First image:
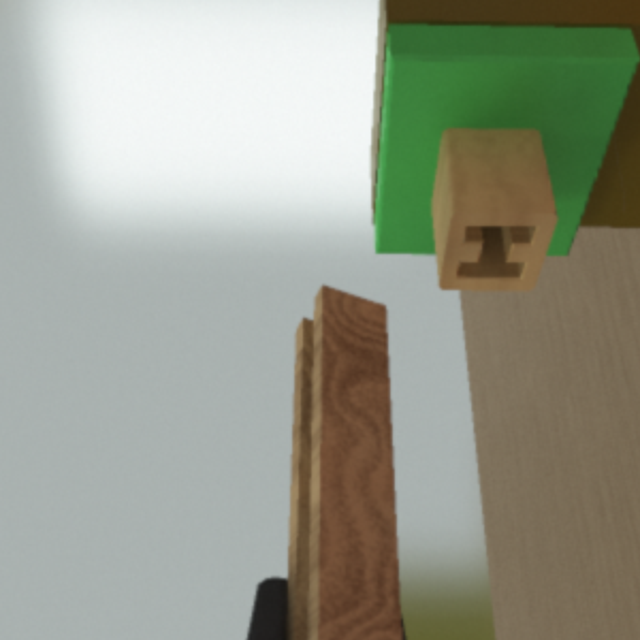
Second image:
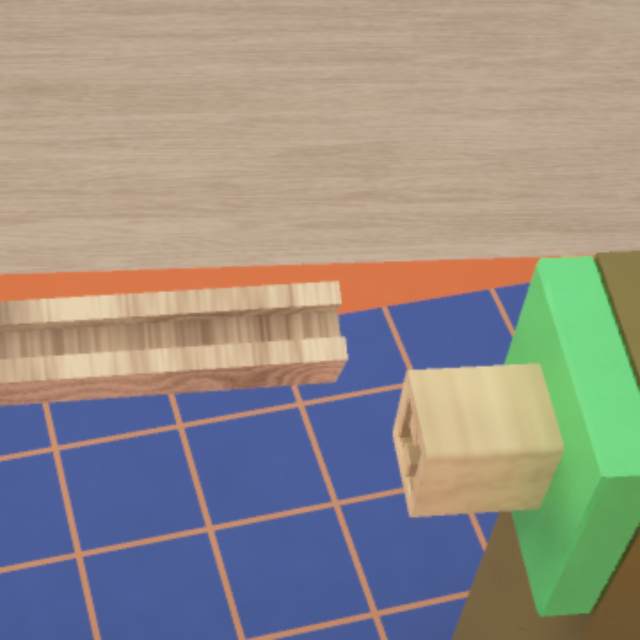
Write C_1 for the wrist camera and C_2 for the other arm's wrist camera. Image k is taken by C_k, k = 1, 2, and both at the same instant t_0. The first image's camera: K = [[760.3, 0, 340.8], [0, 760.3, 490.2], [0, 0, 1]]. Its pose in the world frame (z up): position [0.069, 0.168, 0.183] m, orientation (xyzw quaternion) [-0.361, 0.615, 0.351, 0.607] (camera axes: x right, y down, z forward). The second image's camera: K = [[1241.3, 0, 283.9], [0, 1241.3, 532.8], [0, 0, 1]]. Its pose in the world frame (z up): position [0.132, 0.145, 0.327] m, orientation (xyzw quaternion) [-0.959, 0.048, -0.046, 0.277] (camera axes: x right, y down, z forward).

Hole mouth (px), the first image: [495, 254]
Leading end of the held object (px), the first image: [340, 317]
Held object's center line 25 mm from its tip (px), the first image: [340, 431]
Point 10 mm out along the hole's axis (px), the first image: [500, 292]
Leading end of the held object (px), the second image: [337, 333]
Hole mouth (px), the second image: [408, 444]
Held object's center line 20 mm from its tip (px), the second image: [209, 341]
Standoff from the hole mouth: 16 mm
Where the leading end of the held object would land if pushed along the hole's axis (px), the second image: [435, 328]
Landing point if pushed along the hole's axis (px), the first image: [340, 255]
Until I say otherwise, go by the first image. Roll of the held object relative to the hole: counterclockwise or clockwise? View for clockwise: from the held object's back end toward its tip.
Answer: Clockwise
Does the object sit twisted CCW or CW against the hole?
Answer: It sits twisted 23° CW.
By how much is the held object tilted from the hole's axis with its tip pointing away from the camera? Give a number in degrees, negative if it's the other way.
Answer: 1
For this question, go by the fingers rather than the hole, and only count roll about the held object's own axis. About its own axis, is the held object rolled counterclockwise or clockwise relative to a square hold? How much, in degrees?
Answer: 23 degrees clockwise
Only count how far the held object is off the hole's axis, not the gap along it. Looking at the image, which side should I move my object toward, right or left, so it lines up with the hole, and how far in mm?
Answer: Right, 29 mm
